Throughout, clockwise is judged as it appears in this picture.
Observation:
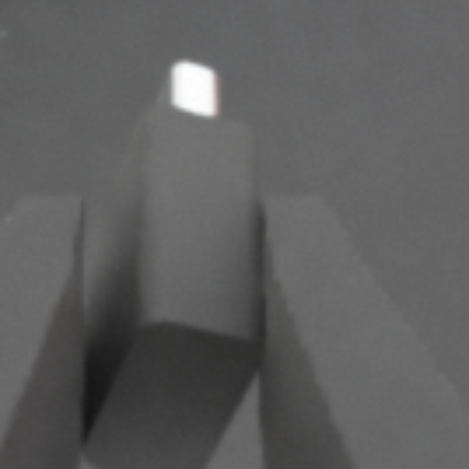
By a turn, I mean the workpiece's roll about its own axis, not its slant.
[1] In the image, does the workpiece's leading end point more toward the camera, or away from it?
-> away
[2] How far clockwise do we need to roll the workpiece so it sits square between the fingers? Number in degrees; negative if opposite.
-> -19
